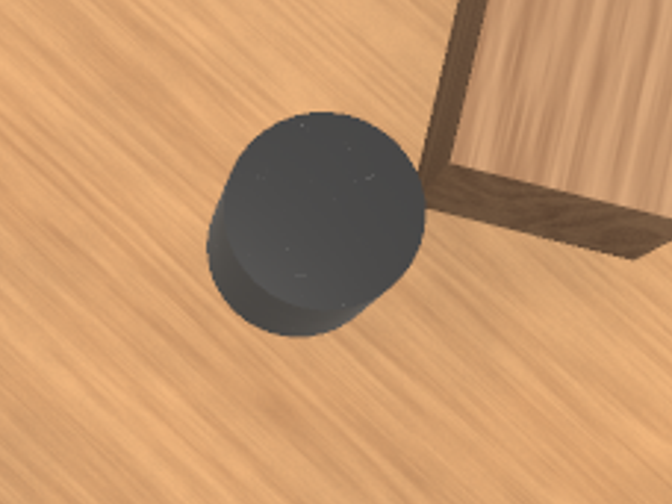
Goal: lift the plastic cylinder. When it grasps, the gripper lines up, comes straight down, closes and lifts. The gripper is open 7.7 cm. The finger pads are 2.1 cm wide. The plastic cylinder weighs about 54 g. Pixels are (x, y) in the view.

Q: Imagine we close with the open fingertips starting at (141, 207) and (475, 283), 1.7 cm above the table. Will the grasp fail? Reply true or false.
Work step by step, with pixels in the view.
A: Way in: clear.
The fingers overlap it by 2.6 cm from their tips.
Width at the pads: 4.1 cm
Once gripped, the pads press on it head-on.
Weight: about 54 g
Center of mass: (309, 230), 0.2 cm horizontally from the middle of where it's gripped
The pads can hold that.
Answer: false
